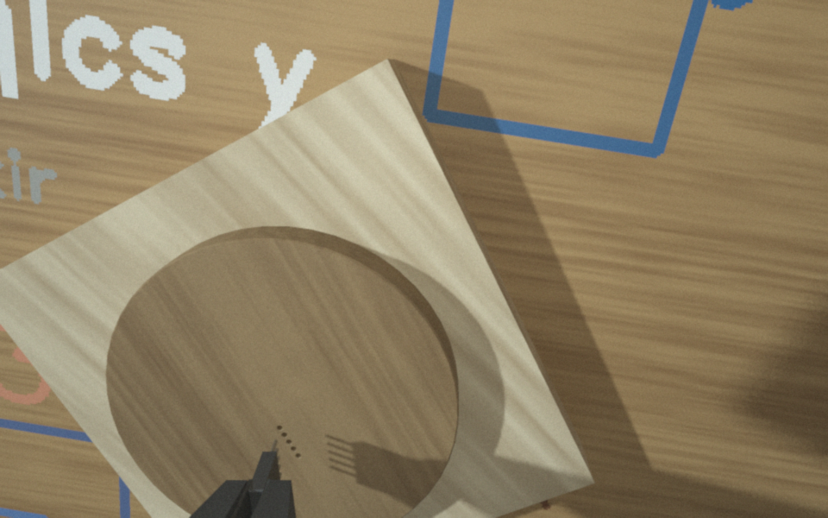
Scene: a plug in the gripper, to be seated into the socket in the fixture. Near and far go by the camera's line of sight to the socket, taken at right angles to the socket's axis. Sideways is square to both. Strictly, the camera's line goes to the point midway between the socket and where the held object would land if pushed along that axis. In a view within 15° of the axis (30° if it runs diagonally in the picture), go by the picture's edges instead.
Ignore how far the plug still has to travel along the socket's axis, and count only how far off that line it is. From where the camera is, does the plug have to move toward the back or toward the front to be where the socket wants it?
back

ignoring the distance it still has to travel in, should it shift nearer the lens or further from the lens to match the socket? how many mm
further from the lens, 2.0 mm

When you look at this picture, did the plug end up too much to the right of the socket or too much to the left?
left

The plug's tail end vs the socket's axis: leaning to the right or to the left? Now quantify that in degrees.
Right, 3.7 degrees

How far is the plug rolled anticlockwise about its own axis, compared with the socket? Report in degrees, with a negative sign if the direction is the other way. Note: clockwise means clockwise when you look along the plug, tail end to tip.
-24.8

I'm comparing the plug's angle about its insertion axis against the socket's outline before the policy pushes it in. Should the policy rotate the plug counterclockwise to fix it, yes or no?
Yes.
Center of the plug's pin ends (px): (278, 457)
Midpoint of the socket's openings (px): (289, 442)
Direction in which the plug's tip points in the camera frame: [-0.02, -0.31, 0.95]
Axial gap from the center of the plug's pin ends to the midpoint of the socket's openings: 0.0095 m
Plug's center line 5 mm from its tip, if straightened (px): (272, 470)
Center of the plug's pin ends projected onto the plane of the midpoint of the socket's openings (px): (287, 435)
